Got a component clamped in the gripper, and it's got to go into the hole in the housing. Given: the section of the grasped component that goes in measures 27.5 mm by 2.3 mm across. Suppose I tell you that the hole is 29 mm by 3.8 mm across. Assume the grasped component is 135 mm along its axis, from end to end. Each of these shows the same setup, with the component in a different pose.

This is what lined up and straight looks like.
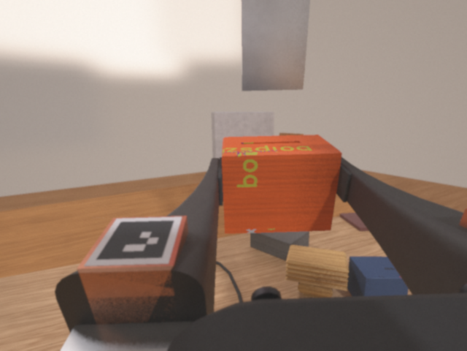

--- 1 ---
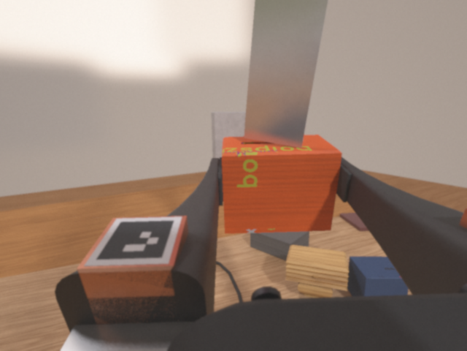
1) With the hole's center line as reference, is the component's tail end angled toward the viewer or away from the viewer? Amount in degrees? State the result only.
1° toward
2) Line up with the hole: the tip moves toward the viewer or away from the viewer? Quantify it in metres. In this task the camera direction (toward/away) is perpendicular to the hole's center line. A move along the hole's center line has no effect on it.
0.0053 m away
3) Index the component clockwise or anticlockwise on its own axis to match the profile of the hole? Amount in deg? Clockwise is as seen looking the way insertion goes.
23° anticlockwise
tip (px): [272, 142]
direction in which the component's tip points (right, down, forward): [-0.06, 0.91, 0.41]

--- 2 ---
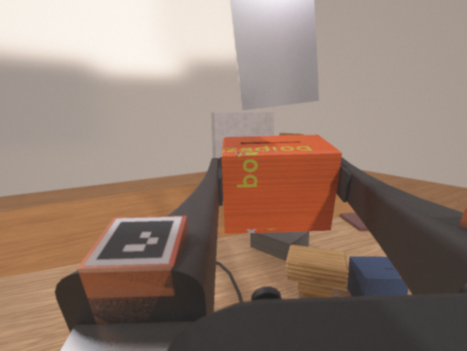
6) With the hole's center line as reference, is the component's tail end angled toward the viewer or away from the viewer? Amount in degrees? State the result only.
9° away
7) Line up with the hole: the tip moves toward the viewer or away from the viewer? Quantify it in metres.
0.0284 m away
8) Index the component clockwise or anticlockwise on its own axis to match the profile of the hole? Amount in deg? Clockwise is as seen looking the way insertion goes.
5° clockwise
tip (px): [280, 105]
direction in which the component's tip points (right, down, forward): [0.13, 0.97, 0.21]

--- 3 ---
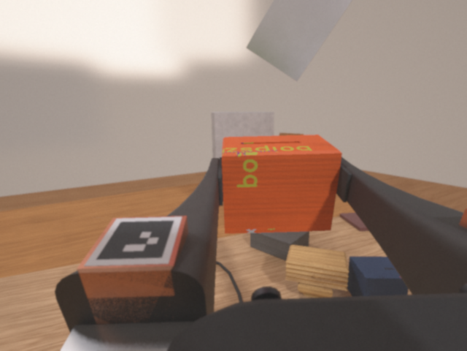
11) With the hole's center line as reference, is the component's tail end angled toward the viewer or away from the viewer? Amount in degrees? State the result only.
9° away
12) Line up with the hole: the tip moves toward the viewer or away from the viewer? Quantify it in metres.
0.0022 m toward
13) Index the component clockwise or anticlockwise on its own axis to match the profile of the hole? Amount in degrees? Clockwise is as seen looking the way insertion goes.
18° anticlockwise
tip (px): [271, 64]
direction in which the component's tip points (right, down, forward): [-0.54, 0.79, 0.27]

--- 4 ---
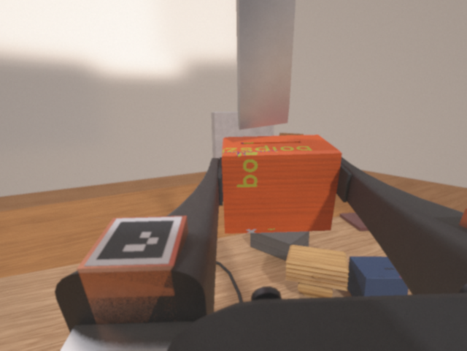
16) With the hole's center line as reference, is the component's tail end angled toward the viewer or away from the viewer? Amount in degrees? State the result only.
0°
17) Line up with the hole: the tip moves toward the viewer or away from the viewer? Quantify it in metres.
0.0005 m toward
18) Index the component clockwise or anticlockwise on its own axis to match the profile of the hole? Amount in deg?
27° clockwise
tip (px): [264, 126]
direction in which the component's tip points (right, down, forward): [0.02, 0.92, 0.38]

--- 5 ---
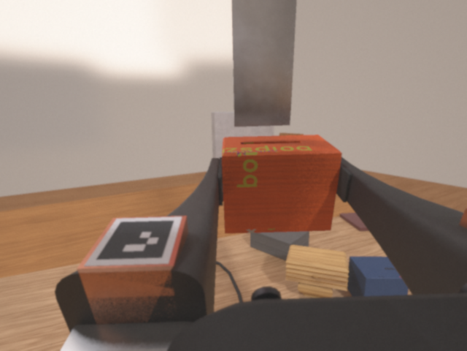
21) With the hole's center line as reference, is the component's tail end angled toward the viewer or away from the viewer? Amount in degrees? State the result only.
2° away
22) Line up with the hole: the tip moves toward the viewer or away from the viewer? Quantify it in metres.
0.0045 m toward
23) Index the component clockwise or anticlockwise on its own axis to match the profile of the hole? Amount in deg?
1° clockwise
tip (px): [262, 126]
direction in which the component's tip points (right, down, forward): [0.02, 0.94, 0.35]
